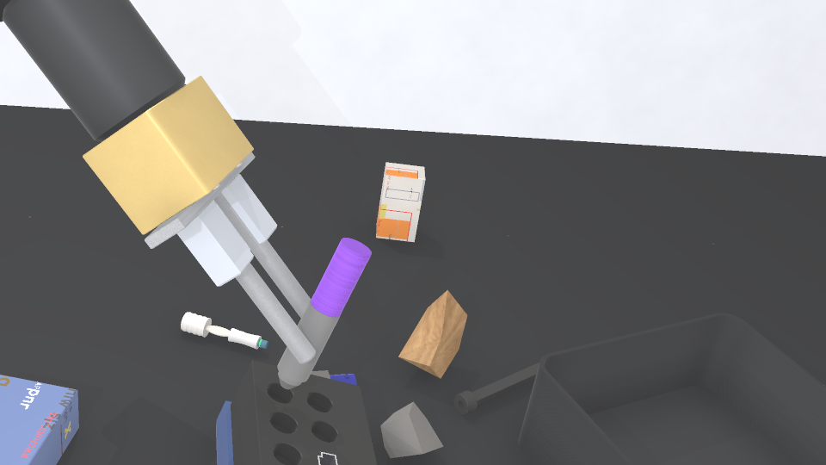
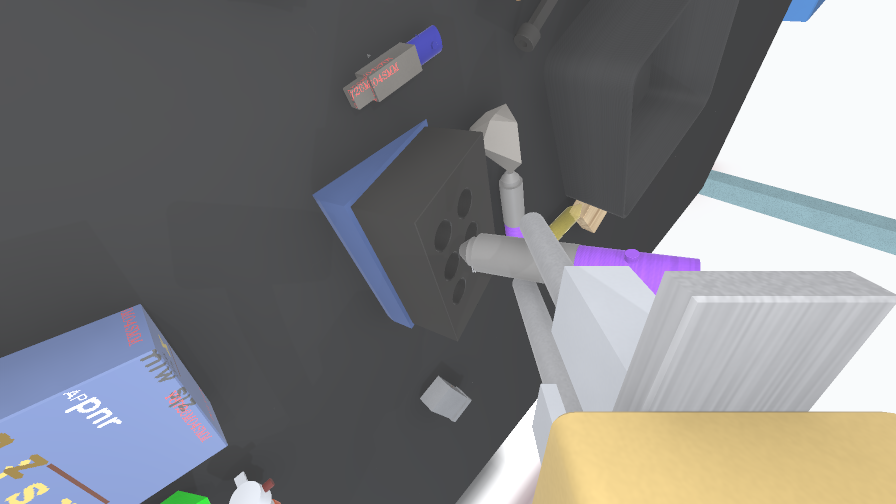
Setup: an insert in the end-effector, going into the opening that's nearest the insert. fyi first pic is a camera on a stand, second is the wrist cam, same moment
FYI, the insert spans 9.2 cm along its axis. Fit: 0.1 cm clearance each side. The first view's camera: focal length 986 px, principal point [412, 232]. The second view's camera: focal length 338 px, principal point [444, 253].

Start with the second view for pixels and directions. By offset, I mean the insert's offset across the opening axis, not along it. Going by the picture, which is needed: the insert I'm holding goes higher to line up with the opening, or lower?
higher
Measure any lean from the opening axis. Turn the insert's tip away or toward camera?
toward
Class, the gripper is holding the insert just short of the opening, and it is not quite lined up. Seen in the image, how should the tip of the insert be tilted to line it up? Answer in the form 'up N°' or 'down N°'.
up 6°
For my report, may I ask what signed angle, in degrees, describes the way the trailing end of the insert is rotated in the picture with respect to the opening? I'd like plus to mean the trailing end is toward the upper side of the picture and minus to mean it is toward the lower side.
+6°
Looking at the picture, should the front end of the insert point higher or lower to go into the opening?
higher
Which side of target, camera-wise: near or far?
Far.
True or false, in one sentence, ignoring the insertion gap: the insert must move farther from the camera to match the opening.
False, it must not move farther from the camera.
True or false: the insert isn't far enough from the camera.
False
